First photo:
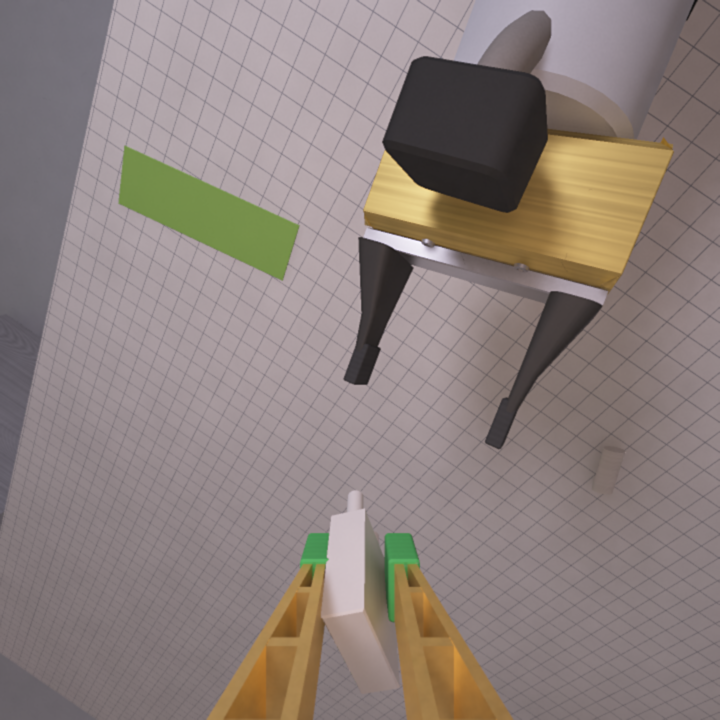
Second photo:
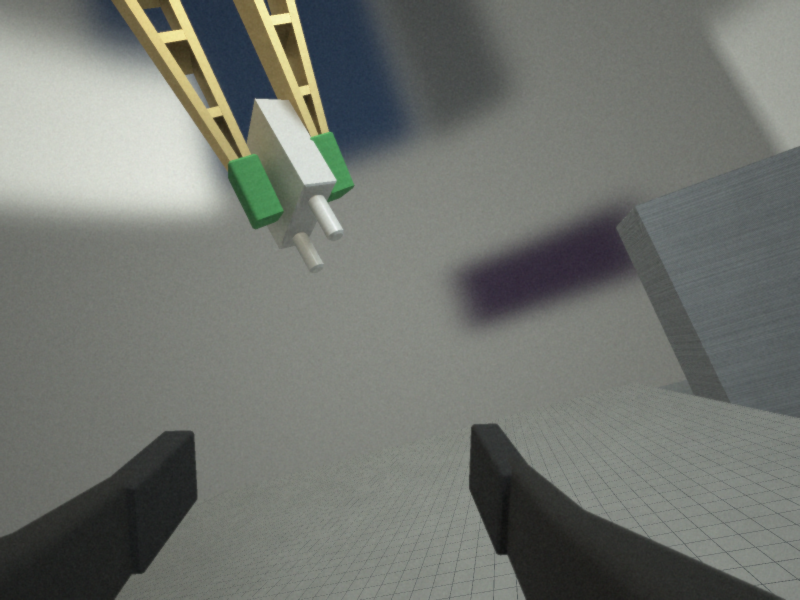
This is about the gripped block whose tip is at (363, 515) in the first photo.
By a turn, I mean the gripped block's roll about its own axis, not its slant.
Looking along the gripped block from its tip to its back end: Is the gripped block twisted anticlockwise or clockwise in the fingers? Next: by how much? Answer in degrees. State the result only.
Clockwise, 17 degrees
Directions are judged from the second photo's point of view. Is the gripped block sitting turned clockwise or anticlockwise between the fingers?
Clockwise
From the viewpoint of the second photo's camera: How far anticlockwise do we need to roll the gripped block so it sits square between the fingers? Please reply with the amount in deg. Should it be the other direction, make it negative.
17
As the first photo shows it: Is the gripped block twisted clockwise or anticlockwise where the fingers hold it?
Anticlockwise
